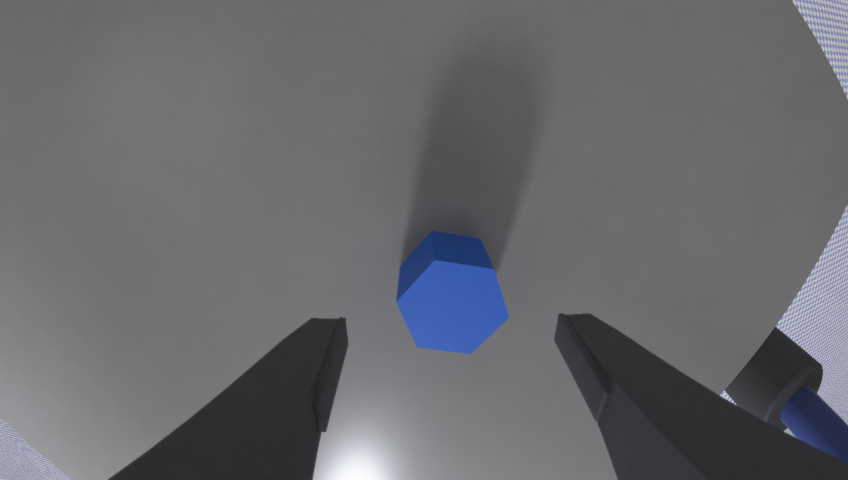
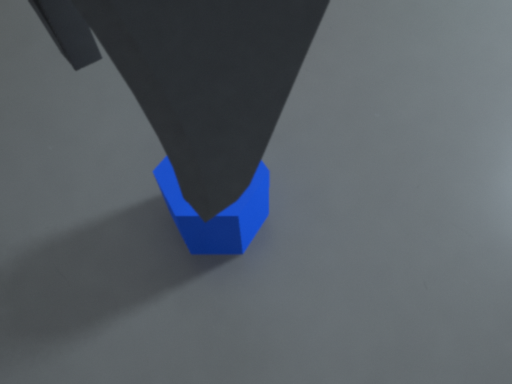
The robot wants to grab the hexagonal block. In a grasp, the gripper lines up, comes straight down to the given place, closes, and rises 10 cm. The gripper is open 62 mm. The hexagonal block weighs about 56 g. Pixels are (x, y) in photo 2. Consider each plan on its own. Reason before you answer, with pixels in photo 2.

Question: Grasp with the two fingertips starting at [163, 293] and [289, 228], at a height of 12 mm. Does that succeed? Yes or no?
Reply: Way in: clear.
The fingers overlap it by 26 mm from their tips.
They meet a corner or a slope.
That's too steep for friction to hold.
Answer: No

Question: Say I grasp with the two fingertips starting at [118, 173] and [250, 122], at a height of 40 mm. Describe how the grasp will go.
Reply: Way in: clear.
Between the pads: nothing. They close 2 mm short of it.
Answer: The fingers miss it, and close on air.

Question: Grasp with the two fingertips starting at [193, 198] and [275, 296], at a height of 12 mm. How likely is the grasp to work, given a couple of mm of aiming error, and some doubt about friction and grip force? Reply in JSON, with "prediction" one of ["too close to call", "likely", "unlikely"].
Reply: Way in: a finger hits the hexagonal block at [190, 159].
Answer: {"prediction": "unlikely"}

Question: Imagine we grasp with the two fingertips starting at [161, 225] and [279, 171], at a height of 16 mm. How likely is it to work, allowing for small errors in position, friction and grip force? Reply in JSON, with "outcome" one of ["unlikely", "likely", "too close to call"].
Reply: Way in: clear.
The fingers overlap it by 22 mm from their tips.
Width at the pads: 42 mm
Once gripped, the pads press on it head-on.
Weight: about 56 g
Center of mass: [215, 194], 1 mm horizontally from the middle of where it's gripped
The pads can hold that.
Answer: {"outcome": "likely"}

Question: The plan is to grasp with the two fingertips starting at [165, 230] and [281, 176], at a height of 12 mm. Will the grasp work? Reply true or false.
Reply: Way in: clear.
The fingers overlap it by 26 mm from their tips.
Width at the pads: 42 mm
Once gripped, the pads press on it head-on.
Weight: about 56 g
Center of mass: [215, 194], 2 mm horizontally from the middle of where it's gripped
The pads can hold that.
Answer: true
